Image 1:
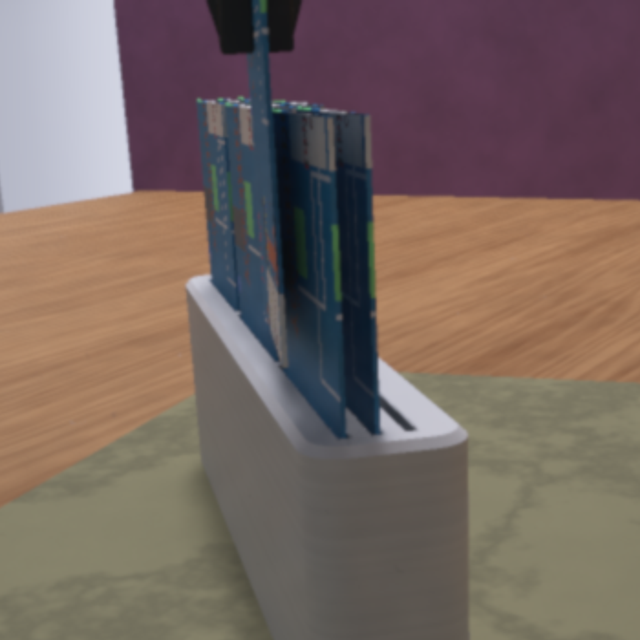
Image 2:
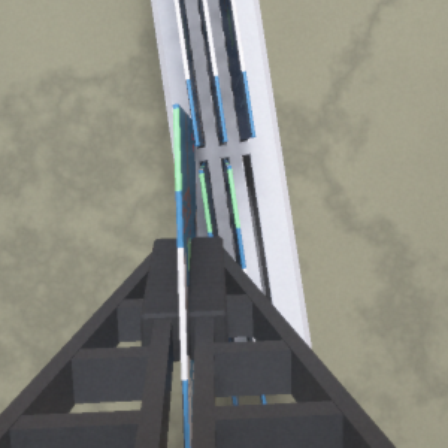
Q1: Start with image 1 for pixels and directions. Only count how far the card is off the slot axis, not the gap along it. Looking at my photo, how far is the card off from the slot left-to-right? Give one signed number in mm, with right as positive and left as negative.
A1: -18 mm
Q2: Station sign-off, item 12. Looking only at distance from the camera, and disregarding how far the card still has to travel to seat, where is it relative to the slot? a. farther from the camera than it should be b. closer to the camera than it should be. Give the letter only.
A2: a
